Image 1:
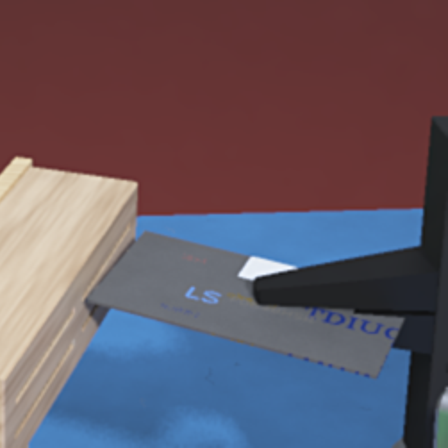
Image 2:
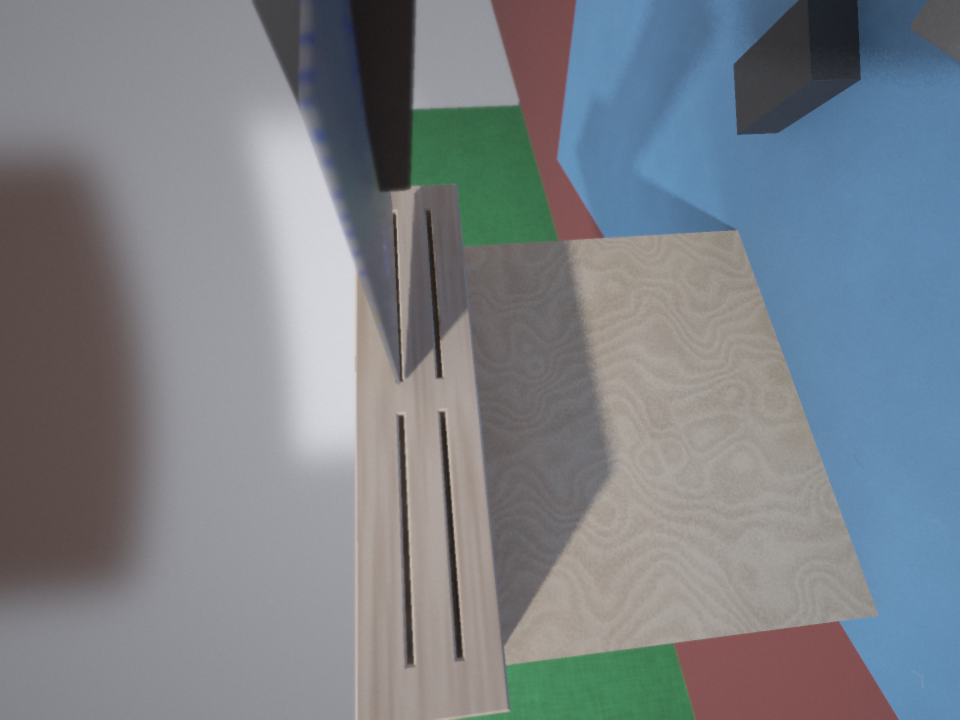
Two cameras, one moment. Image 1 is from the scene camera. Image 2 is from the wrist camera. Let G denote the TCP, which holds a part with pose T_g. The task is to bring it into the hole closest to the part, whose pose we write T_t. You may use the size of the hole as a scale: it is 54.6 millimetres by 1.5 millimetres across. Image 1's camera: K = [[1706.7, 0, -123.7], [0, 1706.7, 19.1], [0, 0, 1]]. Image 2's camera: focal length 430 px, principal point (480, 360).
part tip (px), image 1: (116, 264)
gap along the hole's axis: 0.003 m
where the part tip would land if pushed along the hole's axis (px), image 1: (105, 262)
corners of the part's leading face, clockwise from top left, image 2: (389, 208), (392, 208), (400, 379), (396, 379)
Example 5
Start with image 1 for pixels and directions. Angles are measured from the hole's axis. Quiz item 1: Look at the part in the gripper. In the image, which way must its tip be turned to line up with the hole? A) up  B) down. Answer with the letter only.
B
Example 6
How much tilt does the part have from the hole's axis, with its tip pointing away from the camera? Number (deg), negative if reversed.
3
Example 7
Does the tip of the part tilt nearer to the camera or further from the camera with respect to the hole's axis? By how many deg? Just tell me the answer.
3° further
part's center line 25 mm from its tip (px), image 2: (385, 240)
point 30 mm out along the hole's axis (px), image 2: (377, 220)
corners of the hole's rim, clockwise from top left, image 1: (128, 225), (128, 229), (83, 298), (83, 294)
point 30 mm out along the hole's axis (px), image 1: (202, 275)
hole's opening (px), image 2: (396, 289)
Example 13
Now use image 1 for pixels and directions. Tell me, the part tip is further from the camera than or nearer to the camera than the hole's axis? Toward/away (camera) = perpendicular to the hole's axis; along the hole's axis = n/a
nearer
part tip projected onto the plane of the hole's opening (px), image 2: (396, 295)
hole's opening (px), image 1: (107, 260)
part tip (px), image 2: (394, 289)
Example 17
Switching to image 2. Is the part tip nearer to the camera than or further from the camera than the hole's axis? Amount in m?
0.002 m nearer
